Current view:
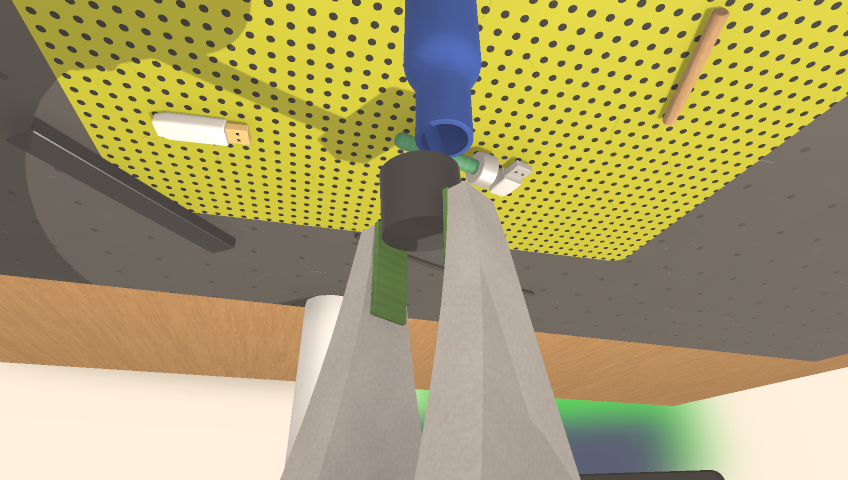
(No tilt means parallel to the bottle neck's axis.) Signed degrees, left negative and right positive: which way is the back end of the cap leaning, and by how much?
+4°
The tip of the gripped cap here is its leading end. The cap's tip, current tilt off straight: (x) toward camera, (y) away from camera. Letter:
x
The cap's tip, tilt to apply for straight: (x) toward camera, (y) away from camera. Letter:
y
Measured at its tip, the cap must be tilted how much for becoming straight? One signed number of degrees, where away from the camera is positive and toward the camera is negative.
+5°
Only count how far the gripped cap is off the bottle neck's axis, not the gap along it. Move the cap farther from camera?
Yes
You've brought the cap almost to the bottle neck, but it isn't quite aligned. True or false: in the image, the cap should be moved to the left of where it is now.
False
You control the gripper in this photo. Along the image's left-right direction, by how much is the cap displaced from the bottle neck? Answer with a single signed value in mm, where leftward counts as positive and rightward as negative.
+6.5 mm
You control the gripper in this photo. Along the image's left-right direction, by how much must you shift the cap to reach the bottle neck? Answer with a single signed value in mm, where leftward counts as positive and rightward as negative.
-6.5 mm
